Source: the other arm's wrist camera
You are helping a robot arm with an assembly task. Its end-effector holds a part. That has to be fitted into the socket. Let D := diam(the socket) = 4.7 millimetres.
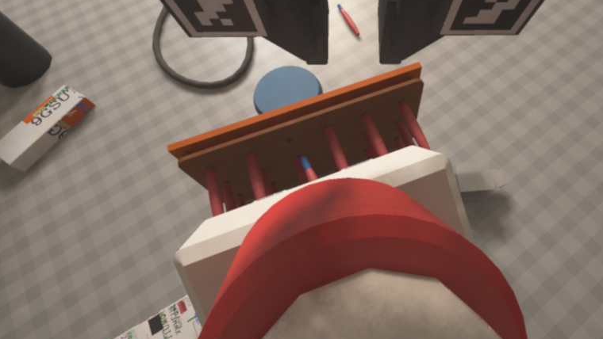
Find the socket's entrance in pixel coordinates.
[289, 140]

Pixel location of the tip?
[303, 158]

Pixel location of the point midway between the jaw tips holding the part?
[324, 204]

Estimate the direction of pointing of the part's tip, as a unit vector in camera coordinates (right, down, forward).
[-0.43, -0.78, 0.46]

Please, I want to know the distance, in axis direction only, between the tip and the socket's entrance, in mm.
16.8 mm

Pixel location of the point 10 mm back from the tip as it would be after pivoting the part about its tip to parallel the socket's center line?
[308, 172]

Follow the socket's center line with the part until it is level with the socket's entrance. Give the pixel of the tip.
[295, 135]

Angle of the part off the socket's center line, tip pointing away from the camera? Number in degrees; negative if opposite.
1.6

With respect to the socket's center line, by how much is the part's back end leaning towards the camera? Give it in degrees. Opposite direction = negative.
1.6

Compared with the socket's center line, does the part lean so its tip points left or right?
left

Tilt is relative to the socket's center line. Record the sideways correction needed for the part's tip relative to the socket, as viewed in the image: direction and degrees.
Right, 5.1°

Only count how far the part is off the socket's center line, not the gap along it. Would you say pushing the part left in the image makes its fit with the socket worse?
No

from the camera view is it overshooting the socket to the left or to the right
to the right

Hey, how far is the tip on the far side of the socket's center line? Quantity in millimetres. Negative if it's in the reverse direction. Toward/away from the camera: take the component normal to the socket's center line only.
-3.4
